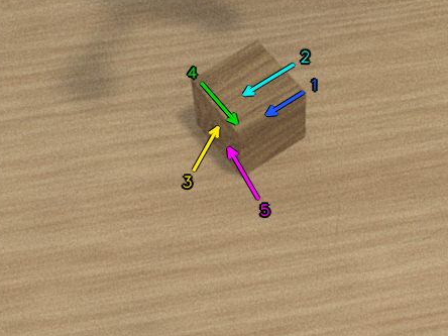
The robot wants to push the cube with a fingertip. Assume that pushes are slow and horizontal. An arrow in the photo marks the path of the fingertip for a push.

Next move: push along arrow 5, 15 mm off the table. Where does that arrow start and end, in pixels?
From [258, 198] to [229, 148]

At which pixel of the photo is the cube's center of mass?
[249, 108]

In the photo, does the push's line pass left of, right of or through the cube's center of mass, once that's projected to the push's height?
Left of it

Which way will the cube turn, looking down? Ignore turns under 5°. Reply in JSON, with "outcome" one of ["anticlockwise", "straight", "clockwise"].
{"outcome": "clockwise"}
